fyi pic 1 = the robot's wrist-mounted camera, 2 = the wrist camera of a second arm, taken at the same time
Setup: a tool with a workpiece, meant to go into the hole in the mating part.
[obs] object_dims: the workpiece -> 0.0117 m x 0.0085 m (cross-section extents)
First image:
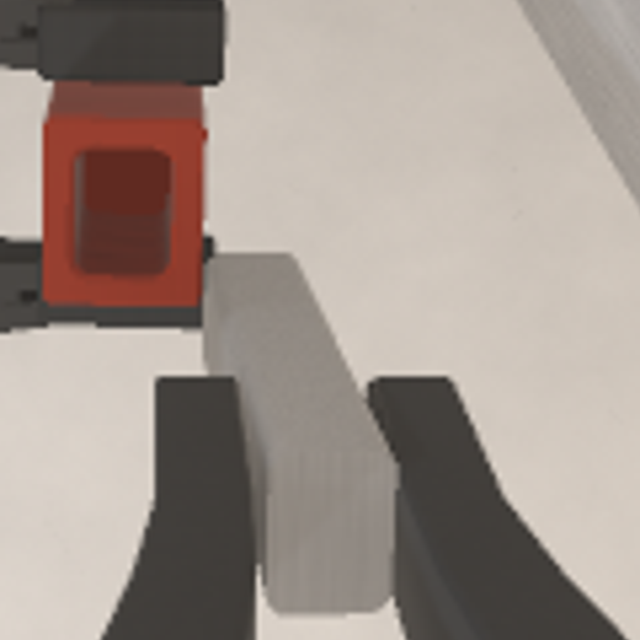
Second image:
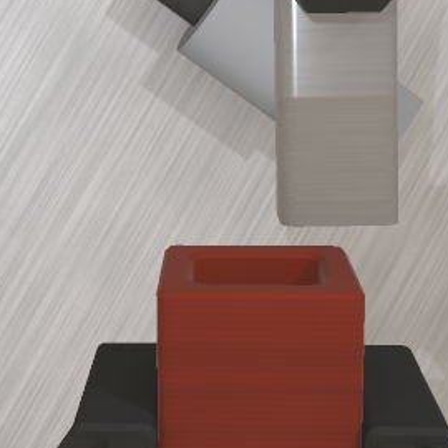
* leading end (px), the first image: (251, 314)
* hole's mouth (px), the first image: (123, 214)
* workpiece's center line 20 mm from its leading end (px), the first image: (289, 418)
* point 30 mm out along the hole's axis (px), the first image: (114, 365)
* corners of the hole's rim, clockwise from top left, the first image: (74, 148), (174, 151), (170, 279), (72, 276)
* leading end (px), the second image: (335, 218)
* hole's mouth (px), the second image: (257, 267)
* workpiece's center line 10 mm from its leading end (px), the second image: (334, 122)
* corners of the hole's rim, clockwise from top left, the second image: (193, 252), (318, 253), (328, 283), (190, 282)
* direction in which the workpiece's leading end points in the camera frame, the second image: [0.02, 1.00, 0.07]
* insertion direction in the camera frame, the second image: [0.01, 0.99, 0.15]
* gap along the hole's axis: 1.5 mm
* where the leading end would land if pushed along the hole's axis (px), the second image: (335, 232)
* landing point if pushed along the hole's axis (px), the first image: (249, 307)

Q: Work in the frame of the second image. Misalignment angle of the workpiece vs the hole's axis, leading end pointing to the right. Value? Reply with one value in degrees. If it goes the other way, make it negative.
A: 1

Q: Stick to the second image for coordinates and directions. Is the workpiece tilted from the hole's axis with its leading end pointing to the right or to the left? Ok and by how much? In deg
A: 1 degree right

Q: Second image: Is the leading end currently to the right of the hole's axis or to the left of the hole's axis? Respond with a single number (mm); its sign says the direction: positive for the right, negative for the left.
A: 7.5

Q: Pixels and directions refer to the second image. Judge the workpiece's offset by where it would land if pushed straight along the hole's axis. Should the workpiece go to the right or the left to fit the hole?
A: It should go to the left.

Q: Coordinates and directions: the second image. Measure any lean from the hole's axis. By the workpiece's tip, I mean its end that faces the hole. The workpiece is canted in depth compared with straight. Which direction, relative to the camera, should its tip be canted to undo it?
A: Away from the camera

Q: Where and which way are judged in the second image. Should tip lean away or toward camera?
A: away

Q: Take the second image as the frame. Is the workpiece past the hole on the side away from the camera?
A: Yes

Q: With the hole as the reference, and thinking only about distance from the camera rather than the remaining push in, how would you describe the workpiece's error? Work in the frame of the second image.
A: Further from the camera than the target

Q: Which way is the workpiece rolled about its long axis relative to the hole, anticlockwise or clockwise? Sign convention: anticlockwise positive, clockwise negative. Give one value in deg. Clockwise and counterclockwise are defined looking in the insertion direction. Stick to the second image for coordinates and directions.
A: 1
